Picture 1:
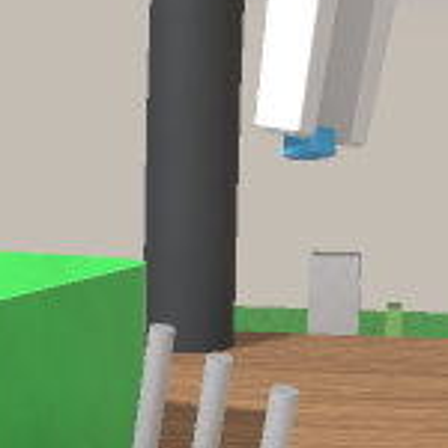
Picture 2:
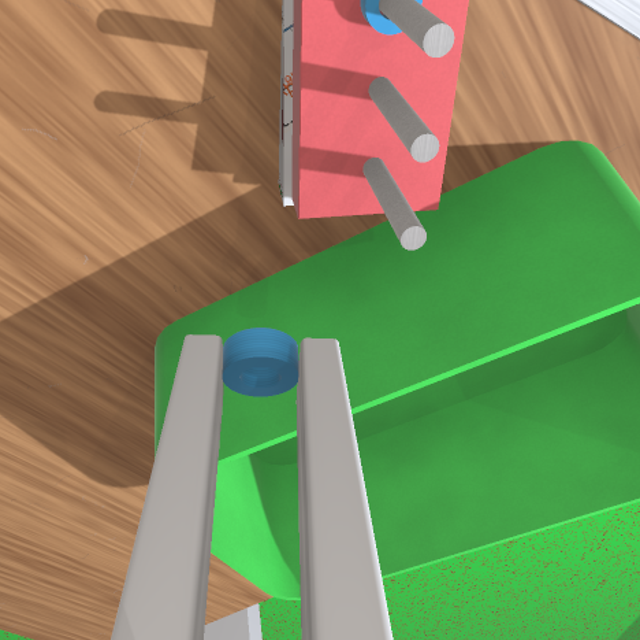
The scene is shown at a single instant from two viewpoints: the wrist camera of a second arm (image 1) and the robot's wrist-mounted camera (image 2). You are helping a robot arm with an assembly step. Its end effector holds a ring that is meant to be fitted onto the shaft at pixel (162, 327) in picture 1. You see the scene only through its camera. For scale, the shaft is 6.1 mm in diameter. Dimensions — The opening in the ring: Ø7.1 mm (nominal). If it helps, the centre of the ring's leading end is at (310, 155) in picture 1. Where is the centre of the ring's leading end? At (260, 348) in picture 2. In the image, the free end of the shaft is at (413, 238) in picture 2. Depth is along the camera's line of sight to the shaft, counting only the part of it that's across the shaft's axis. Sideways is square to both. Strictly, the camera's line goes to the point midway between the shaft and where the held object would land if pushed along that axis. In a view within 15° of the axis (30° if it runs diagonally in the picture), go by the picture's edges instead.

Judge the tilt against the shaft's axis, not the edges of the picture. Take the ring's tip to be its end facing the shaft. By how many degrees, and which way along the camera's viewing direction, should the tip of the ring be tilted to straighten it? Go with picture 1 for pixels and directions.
19° away from the camera
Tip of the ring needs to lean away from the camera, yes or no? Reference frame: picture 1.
Yes
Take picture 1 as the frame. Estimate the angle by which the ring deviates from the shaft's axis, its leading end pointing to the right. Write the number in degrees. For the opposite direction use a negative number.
11
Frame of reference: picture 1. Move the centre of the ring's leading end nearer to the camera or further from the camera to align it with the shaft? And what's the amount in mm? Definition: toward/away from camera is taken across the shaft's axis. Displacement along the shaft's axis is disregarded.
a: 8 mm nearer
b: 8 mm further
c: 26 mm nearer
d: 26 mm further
c
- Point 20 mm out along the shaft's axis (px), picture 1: (173, 247)
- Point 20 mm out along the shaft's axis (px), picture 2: (438, 282)
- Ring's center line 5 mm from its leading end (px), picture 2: (260, 372)
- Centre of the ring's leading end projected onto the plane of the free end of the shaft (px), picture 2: (242, 238)
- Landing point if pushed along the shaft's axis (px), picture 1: (285, 315)
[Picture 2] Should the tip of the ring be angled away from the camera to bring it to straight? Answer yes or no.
yes
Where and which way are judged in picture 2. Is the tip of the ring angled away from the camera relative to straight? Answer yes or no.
no
